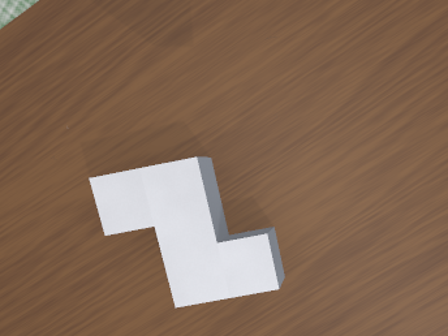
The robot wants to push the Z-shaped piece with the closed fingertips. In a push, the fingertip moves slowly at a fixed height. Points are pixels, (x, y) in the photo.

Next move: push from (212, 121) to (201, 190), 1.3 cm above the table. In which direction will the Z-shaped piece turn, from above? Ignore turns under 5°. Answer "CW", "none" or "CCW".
none
